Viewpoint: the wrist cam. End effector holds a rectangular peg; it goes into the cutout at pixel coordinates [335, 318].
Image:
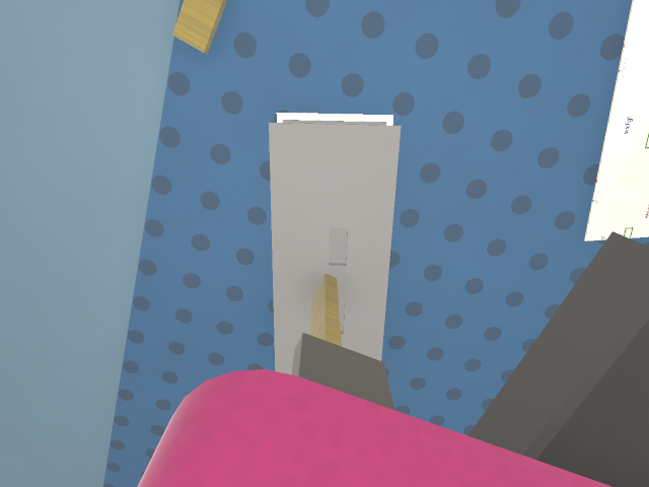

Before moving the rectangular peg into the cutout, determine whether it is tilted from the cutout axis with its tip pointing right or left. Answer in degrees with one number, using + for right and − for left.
-1

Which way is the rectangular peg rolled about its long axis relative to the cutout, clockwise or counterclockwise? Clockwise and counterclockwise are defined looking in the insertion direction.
Clockwise

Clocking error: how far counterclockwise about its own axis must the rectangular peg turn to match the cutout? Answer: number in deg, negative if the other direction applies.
22

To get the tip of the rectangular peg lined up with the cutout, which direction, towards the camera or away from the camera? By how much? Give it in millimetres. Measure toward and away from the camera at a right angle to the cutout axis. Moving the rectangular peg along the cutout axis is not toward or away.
Away, 13.0 mm

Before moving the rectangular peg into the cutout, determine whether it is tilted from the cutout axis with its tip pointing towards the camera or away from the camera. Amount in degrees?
0°

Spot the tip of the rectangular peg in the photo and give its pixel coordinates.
[324, 290]

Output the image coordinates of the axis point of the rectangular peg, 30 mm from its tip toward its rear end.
[324, 330]

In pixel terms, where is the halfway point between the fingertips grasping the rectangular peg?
[324, 384]

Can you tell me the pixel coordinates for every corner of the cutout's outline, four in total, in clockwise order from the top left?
[327, 301], [344, 301], [343, 334], [327, 333]

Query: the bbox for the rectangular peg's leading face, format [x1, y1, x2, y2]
[311, 273, 336, 306]

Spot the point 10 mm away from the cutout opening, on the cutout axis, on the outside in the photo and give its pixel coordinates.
[335, 331]

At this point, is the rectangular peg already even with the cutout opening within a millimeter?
Yes

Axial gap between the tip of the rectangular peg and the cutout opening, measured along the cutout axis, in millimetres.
0.3 mm

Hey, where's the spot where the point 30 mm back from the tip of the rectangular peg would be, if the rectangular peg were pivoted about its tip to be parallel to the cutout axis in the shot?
[321, 330]

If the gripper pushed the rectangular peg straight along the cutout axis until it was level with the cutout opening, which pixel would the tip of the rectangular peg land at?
[324, 289]
